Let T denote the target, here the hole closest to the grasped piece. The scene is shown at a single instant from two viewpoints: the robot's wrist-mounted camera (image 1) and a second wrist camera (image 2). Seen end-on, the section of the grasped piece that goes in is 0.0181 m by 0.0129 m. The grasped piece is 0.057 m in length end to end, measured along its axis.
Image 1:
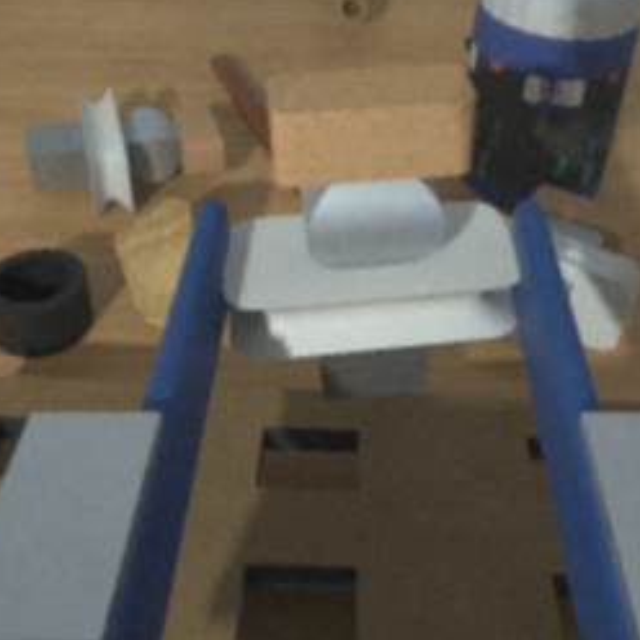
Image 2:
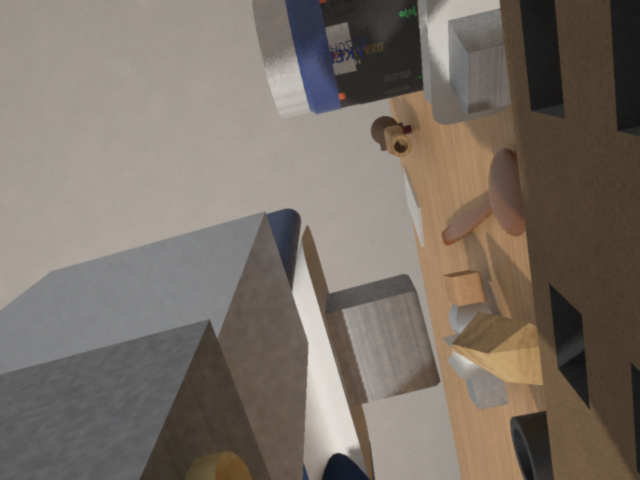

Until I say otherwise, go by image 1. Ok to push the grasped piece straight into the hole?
No. Swing the grasped piece's back end 3 deg right, pivoting on its tip. Twist it 8 deg clockwise, as seen from its back end. Shift the grasped piece 10.6 mm left and 1.2 mm away from the camera. Then push it straight in.
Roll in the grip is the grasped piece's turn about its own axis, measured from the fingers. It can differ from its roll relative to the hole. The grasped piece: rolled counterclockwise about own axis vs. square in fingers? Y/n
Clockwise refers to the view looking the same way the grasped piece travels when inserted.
Yes
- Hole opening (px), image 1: (309, 457)
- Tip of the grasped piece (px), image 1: (370, 369)
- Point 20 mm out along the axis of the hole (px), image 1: (311, 387)
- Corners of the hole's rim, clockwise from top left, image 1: (262, 426), (359, 430), (359, 490), (254, 486)
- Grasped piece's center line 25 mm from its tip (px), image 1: (370, 260)
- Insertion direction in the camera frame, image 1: [-0.06, 0.82, 0.57]
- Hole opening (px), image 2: (568, 344)
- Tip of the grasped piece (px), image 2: (424, 325)
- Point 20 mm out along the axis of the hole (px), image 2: (465, 363)
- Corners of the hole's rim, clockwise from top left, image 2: (548, 282), (581, 314), (590, 410), (557, 368)
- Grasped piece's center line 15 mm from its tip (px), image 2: (347, 345)
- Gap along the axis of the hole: 26.7 mm
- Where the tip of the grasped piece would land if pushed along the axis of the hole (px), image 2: (566, 297)
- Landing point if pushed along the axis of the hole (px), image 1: (362, 465)
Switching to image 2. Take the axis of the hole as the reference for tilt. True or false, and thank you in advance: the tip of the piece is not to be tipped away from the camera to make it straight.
False
